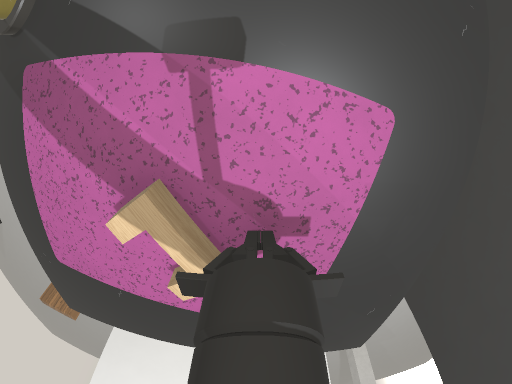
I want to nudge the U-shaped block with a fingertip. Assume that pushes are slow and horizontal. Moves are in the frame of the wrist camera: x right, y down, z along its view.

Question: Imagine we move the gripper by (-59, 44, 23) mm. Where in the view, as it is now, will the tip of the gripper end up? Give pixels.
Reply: (203, 269)

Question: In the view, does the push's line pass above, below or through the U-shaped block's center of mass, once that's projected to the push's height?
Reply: Below it

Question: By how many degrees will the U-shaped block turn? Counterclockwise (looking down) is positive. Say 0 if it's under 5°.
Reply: -35

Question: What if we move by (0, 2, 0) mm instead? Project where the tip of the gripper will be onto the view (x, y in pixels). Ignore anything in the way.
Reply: (260, 237)

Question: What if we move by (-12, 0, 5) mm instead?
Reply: (246, 233)
